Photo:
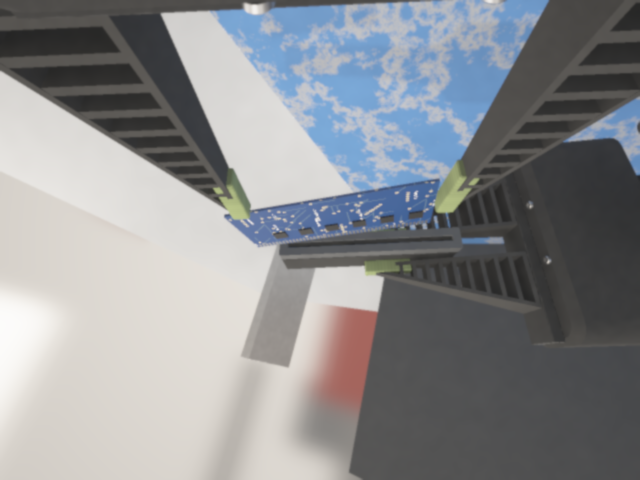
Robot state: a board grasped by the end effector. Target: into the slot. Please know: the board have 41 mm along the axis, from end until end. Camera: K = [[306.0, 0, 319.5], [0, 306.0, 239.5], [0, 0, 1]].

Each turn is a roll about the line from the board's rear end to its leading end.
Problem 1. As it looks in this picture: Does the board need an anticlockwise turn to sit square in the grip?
No

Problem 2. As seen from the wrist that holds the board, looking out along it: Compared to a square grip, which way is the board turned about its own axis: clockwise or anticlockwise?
Anticlockwise
